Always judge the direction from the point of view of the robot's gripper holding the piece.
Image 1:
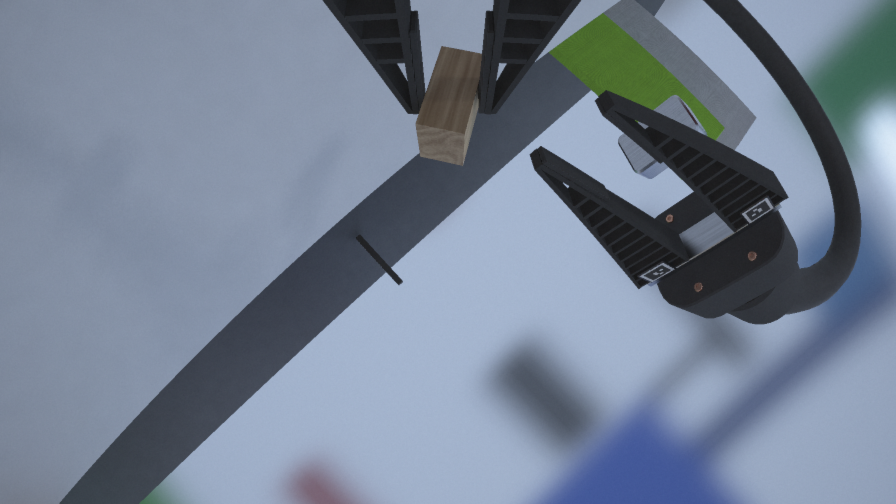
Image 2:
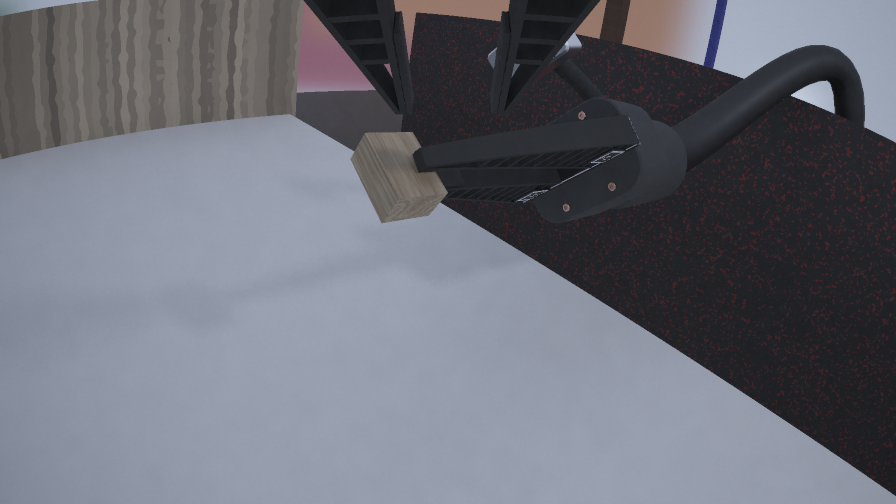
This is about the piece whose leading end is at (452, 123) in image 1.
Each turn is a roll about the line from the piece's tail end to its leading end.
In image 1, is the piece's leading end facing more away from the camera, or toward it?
away
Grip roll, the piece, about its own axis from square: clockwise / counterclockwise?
clockwise
